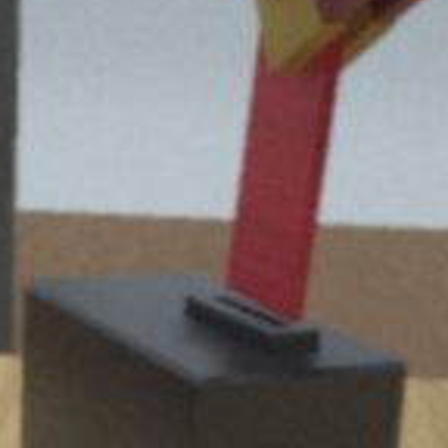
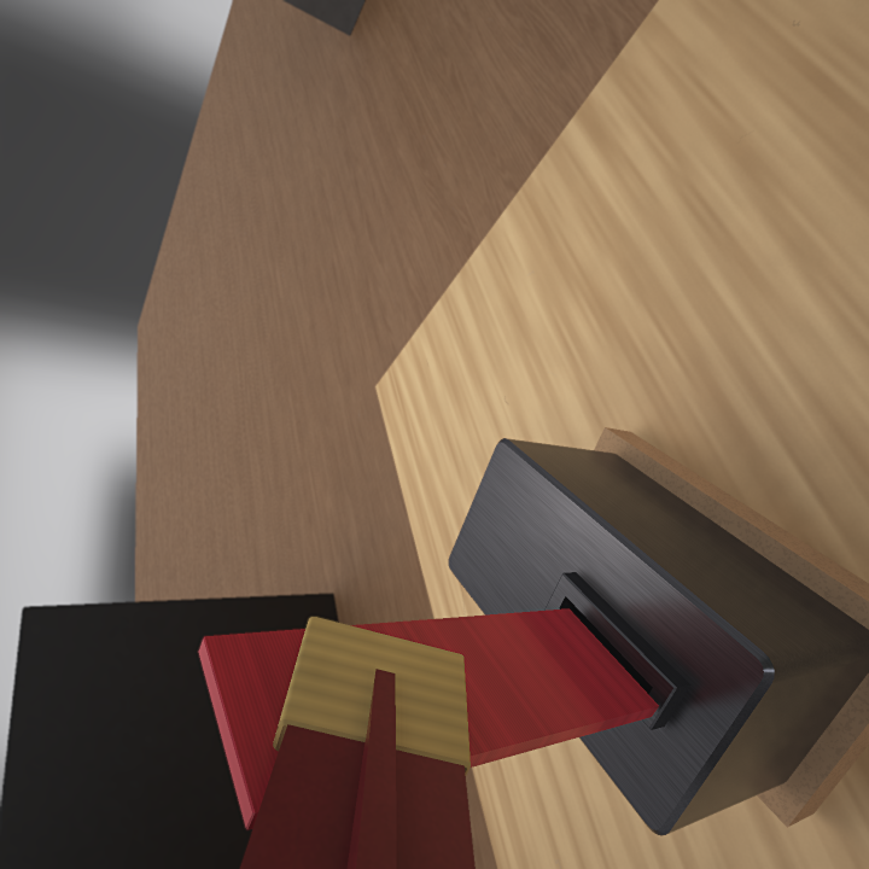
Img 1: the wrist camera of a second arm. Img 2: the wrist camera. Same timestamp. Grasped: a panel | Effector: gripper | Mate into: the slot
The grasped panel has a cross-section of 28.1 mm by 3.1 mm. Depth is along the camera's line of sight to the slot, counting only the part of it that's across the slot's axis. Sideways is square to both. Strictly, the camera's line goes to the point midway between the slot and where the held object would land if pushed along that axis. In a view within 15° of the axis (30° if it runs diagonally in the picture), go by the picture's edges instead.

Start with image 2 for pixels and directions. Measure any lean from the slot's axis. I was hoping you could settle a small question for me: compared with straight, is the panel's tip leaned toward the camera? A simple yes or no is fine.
No
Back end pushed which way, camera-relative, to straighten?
Away from the camera.
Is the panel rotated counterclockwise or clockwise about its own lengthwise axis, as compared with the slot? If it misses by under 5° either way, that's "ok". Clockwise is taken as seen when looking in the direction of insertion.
ok
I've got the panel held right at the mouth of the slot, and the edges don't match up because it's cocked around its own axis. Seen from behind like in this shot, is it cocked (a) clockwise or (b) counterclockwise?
a
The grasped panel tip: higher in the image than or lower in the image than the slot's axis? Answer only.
Lower
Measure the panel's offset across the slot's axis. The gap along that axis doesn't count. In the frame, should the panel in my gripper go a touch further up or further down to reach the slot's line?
up
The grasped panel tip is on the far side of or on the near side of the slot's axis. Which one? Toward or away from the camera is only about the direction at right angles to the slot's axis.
Near side
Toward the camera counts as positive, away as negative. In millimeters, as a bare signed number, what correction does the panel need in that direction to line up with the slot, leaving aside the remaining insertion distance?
-2.8
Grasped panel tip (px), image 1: [261, 304]
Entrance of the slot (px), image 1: [250, 311]
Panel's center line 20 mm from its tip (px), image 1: [275, 209]
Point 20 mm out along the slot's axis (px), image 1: [257, 217]
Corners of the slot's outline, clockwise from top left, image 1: [209, 297], [224, 296], [294, 326], [277, 327]
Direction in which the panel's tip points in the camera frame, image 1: [-0.09, 0.94, 0.33]
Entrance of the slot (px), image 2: [601, 644]
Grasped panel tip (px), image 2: [607, 658]
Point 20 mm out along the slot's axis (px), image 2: [538, 653]
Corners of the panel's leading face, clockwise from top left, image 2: [569, 608], [659, 705], [652, 716], [563, 618]
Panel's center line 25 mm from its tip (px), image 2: [529, 671]
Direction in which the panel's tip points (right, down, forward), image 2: [0.78, 0.13, 0.61]
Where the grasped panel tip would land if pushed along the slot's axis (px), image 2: [614, 657]
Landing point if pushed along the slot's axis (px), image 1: [260, 315]
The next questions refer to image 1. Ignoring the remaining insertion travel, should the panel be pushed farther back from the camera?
Yes.
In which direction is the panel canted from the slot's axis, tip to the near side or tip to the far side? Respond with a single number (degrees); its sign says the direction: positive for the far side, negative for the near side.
0.9
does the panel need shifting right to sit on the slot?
no
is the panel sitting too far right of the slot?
yes
